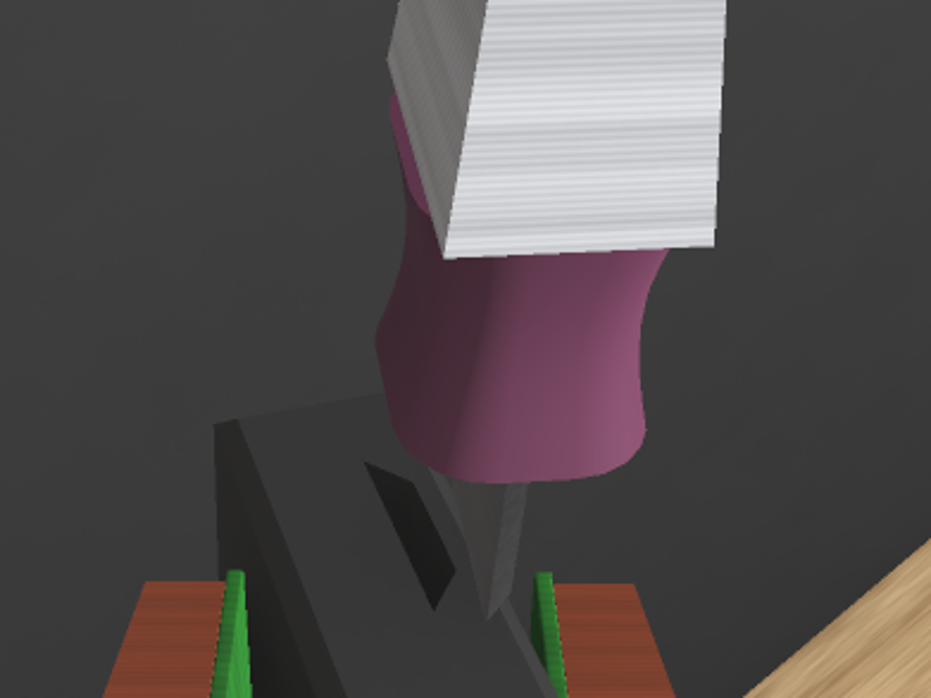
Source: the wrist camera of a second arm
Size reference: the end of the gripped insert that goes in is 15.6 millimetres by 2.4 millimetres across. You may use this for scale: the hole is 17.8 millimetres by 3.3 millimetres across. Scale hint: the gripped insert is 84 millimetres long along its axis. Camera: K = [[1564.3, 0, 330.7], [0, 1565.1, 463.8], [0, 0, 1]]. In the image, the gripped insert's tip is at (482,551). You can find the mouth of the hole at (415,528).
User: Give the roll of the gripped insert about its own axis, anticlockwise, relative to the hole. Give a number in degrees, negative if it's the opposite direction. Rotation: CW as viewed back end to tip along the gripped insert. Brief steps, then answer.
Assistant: Across its tip, its midline runs from (468,552) to (496,551)
Matched to the hole, that would run from (469,554) to (496,549)
So it's rolled about 10° clockwise
So: -10
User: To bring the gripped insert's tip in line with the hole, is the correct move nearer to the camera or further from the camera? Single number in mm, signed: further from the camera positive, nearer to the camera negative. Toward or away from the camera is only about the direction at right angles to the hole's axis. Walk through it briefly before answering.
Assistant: Tip at (482,551), hole at (415,528)
Gap along the axis ≈ 0.2 mm
Pushed straight in, it lands at (482,553)
Its miss has a component of 16.3 px nearer to the camera
Scale that way ≈ 8.83 px/mm
Offset = 16.3 / 8.83 = 1.8 mm
So: 1.8
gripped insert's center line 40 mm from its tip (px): (542,113)
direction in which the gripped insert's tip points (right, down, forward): [-0.03, 0.73, 0.68]
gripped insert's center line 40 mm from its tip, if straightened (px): (542,113)
